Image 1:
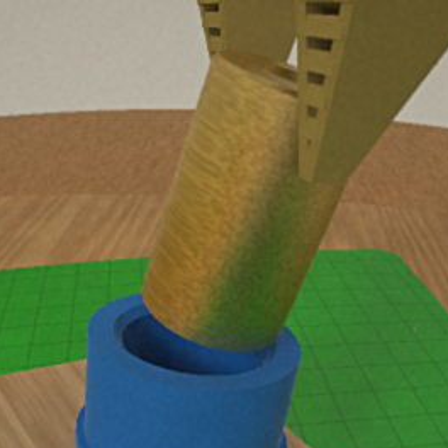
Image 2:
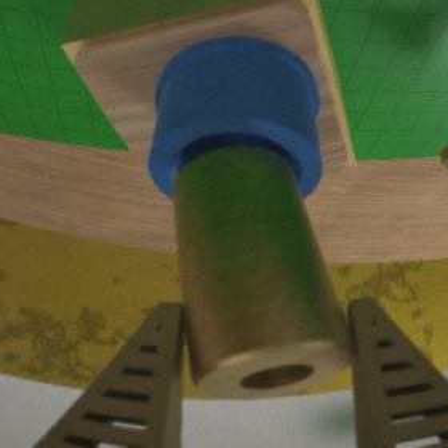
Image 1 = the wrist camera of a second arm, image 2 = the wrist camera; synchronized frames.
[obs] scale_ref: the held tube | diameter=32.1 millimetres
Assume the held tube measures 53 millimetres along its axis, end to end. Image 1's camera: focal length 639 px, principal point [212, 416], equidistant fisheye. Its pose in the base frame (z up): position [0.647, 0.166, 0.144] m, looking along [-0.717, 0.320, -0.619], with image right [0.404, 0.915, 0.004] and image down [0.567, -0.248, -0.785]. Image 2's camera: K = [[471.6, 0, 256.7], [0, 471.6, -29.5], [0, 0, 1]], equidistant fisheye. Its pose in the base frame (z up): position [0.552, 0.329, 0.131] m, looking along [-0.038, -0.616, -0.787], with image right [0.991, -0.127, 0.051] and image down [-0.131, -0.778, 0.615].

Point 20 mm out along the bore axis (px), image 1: [207, 248]
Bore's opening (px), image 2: [235, 175]

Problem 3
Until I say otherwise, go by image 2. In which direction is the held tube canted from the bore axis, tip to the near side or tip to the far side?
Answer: Far side

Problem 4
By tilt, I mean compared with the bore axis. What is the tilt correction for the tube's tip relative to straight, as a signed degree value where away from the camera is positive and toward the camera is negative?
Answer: -7°
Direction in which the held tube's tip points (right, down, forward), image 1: [-0.29, 0.72, 0.63]

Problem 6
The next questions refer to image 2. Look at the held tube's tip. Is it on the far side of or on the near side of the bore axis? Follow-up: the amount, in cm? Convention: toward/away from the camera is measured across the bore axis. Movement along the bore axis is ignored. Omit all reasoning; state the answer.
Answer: 0.31 cm to the near side

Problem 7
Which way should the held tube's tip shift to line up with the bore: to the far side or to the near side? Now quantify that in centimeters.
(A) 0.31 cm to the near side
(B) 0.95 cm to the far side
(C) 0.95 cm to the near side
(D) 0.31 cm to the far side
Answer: D
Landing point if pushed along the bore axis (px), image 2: [234, 168]
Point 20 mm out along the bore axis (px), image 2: [233, 238]
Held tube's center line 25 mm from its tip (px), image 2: [251, 268]

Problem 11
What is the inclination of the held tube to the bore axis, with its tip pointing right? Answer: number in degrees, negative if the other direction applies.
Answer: -10

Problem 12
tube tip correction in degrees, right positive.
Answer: 10
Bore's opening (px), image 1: [195, 333]
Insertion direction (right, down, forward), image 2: [-0.01, -0.49, 0.87]
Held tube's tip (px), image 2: [234, 189]
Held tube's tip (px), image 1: [212, 305]
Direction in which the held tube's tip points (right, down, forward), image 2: [-0.18, -0.38, 0.91]
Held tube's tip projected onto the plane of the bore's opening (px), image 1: [208, 333]
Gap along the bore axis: 0.69 cm
